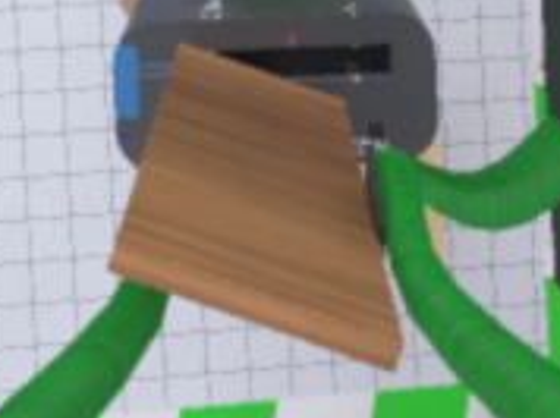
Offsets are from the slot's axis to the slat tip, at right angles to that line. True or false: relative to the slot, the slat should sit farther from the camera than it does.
False

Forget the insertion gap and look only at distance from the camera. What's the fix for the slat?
Move it toward the camera.

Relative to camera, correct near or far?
Near

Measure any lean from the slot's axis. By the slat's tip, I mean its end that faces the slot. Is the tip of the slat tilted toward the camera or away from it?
away

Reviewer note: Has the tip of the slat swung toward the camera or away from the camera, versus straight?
The tip has swung 2.7° away from the camera.

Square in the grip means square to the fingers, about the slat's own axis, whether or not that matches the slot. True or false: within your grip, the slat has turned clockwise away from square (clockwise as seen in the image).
True

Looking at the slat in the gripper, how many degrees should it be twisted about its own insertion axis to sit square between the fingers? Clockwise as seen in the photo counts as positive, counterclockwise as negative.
-21.6°

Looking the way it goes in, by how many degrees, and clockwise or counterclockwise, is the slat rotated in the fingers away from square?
It's rotated 21.6° clockwise away from square.

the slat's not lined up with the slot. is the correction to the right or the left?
to the right

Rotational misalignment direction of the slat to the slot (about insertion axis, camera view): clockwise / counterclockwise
clockwise

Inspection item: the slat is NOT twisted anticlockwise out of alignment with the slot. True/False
True
